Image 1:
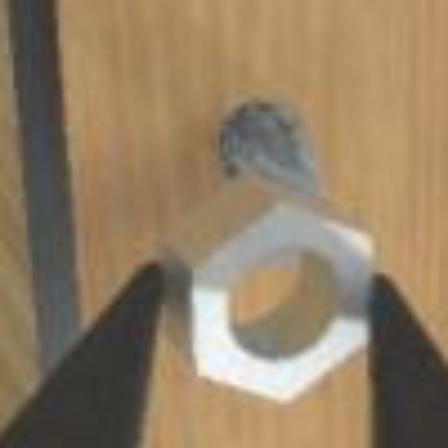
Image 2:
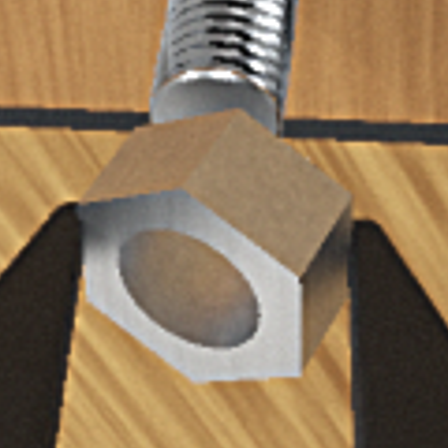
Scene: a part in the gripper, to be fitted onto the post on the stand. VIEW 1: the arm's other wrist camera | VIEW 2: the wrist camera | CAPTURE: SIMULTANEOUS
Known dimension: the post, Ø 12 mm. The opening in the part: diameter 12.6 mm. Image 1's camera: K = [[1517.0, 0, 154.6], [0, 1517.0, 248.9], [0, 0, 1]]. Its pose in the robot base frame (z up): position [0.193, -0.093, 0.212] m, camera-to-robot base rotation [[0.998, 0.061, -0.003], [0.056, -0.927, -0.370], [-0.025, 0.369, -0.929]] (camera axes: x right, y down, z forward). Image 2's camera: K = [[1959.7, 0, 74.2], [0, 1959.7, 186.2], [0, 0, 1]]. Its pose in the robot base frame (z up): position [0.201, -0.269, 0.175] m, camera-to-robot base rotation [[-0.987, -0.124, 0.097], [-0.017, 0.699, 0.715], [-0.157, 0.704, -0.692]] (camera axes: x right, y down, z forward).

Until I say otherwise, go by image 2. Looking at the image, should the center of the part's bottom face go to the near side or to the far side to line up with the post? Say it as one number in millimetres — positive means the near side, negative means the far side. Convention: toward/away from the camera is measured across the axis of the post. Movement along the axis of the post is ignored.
-1.5
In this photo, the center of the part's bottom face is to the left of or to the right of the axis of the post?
Right
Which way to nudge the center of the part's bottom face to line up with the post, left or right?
Left
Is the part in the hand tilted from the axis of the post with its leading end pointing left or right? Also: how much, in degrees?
Right, 20°
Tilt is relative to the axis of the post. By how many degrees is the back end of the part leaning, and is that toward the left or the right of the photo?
20°, toward the left.
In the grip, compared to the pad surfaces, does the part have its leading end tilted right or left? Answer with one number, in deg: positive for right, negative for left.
+24
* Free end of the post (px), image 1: (275, 221)
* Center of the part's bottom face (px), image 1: (246, 268)
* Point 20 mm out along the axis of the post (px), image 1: (285, 291)
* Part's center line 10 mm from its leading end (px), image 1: (283, 304)
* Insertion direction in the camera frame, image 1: [0.03, -0.37, 0.93]
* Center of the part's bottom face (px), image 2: (244, 207)
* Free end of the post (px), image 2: (214, 123)
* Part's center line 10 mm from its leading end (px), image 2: (189, 288)
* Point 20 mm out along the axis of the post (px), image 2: (187, 295)
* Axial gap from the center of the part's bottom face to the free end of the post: 11.0 mm
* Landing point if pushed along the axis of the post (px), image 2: (257, 116)
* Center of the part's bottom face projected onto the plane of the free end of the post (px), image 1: (243, 230)
